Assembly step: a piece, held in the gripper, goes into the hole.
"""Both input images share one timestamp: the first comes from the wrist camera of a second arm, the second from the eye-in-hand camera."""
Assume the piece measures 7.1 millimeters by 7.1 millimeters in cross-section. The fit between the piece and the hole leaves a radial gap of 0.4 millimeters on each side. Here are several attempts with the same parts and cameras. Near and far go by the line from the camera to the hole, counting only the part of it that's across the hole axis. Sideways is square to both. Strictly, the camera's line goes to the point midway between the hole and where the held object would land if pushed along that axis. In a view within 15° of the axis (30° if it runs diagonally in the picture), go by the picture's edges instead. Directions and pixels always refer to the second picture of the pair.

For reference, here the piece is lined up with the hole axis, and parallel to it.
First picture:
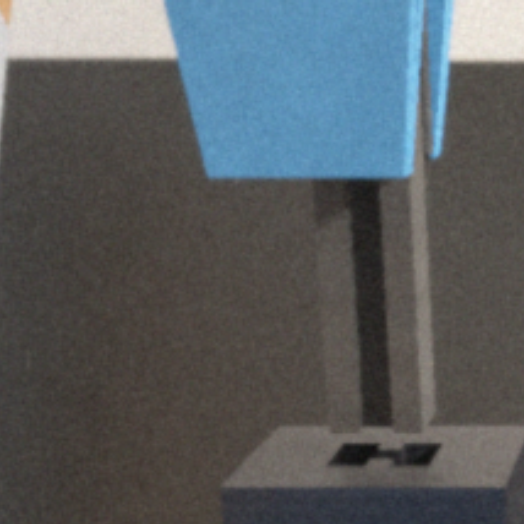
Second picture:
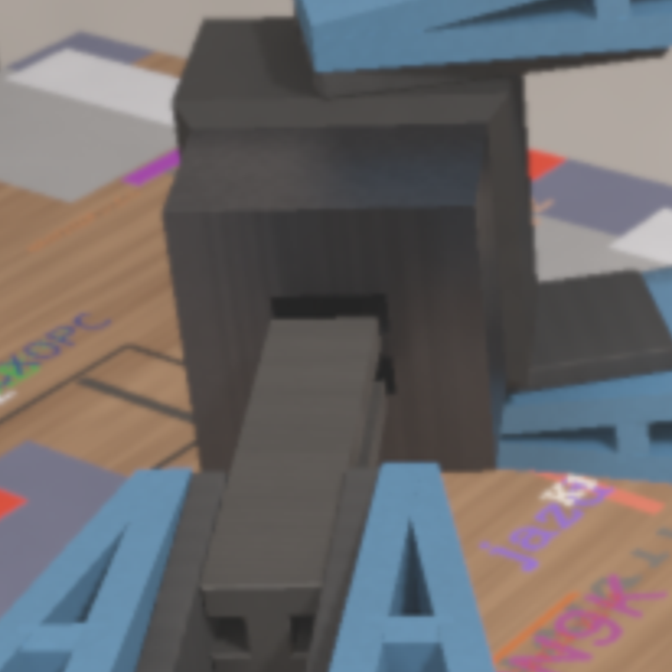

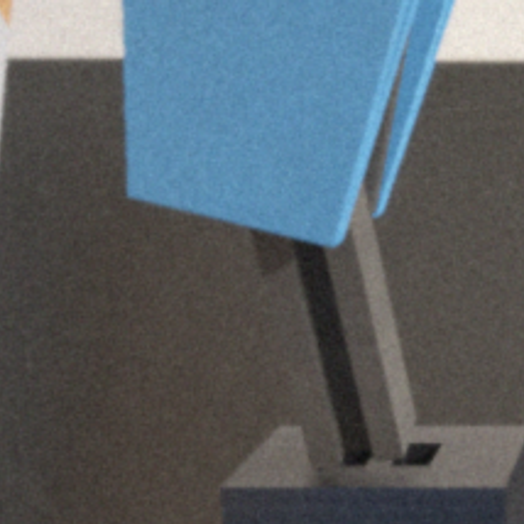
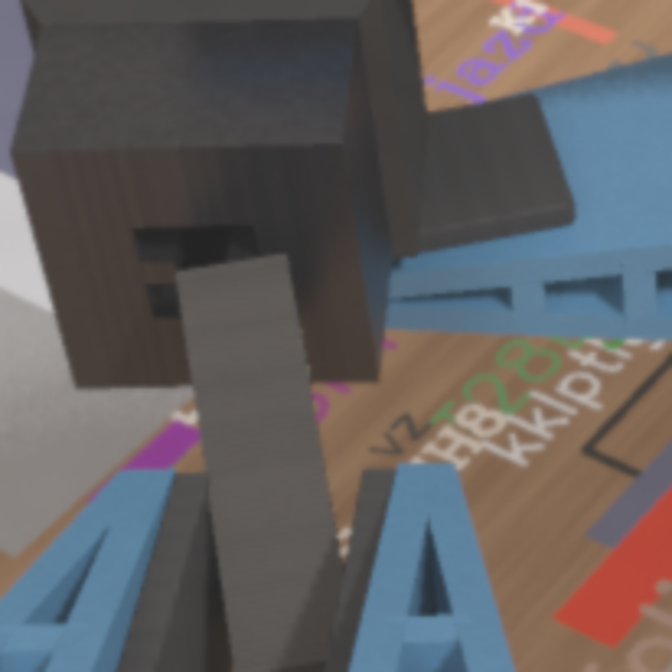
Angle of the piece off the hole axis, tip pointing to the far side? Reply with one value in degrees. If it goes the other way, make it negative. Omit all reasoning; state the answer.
-3.7
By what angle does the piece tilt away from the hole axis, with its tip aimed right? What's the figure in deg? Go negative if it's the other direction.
-13.5
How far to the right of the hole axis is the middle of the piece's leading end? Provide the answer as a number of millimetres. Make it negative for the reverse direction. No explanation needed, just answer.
+2.5
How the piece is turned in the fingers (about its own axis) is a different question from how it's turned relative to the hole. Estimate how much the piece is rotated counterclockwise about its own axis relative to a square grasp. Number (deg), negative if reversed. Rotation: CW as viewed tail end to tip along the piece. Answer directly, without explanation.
-1.0
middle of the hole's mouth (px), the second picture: (202, 272)
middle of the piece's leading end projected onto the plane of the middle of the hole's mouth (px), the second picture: (240, 283)

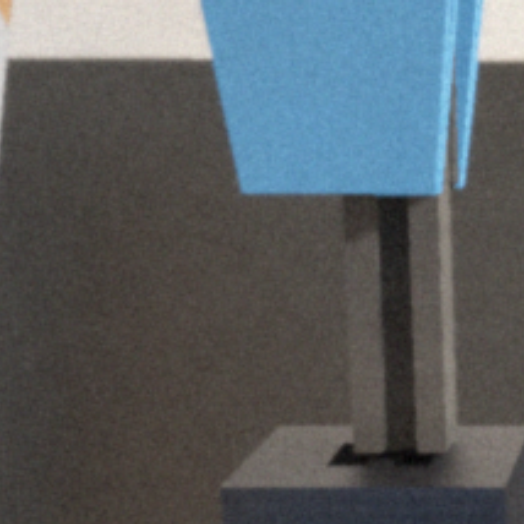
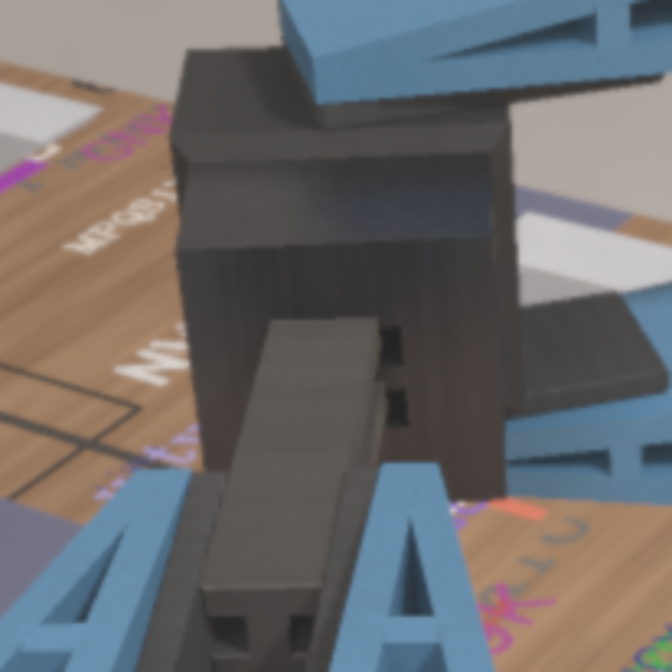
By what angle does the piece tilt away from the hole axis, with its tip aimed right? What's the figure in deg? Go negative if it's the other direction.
+4.1
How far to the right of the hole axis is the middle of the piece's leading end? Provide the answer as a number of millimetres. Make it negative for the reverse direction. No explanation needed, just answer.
-1.2
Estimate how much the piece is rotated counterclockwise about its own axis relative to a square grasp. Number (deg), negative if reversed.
0.0
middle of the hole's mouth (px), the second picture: (346, 379)
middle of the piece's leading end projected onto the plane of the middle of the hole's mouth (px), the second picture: (330, 360)

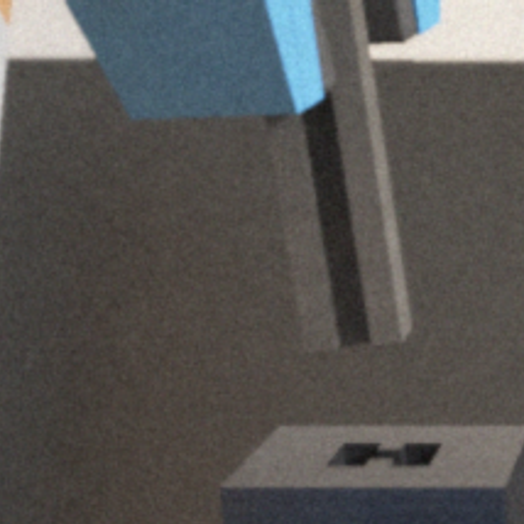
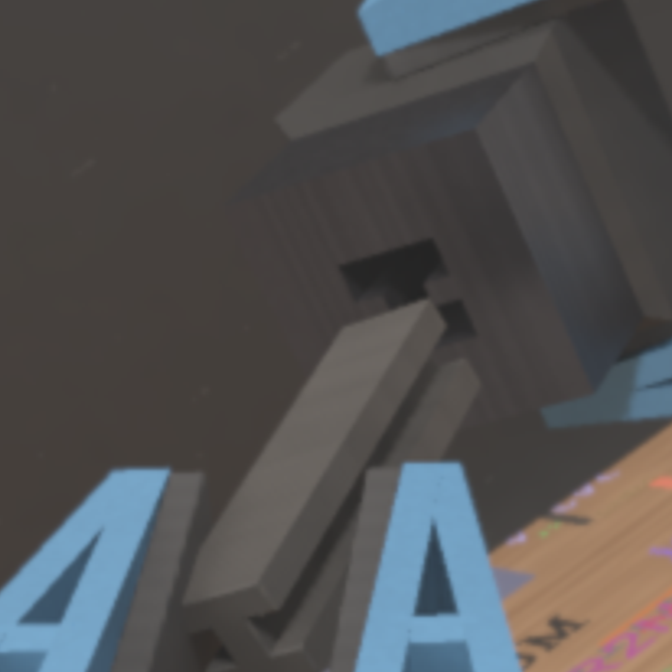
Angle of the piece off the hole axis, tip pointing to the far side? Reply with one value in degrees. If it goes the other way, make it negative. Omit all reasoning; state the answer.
-4.0
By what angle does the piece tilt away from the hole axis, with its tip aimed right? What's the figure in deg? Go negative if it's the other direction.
-4.5
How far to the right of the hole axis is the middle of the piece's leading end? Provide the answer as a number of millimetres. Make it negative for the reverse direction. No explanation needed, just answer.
+2.6
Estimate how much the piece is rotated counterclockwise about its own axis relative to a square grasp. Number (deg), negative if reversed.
+25.7
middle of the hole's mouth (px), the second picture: (408, 301)
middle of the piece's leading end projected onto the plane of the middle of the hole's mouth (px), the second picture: (459, 296)
